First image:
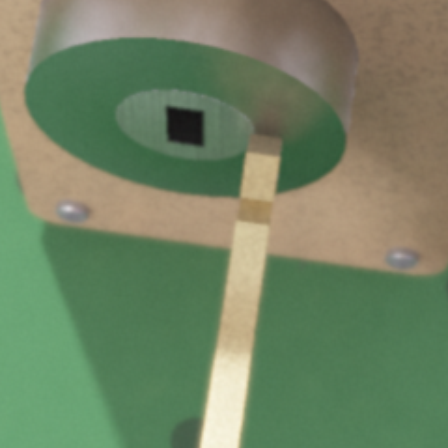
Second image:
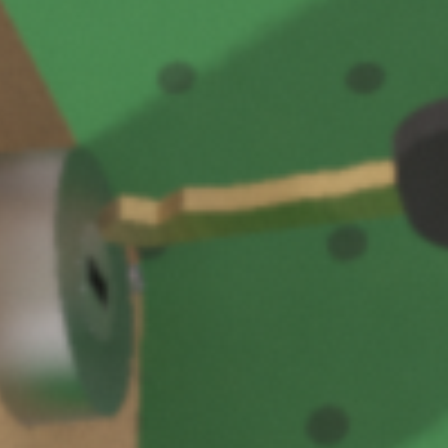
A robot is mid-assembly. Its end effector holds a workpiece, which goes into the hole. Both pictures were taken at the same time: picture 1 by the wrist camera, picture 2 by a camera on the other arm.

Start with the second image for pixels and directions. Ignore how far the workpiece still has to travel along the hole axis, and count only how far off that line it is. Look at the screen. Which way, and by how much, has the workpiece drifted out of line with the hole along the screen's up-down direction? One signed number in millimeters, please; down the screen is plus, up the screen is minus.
-5.9 mm
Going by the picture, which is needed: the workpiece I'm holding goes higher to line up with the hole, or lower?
lower
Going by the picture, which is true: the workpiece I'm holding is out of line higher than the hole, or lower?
higher
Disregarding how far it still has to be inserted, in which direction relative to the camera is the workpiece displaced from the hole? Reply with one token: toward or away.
away
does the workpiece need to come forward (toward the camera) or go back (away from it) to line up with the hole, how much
forward, 4.0 mm
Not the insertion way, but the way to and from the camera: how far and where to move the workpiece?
4.0 mm closer to the camera
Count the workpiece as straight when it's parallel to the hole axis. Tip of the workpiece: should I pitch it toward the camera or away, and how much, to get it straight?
Toward, 2°
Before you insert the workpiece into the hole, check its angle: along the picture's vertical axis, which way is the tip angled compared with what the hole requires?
Down
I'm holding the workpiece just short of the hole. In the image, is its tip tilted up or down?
Down
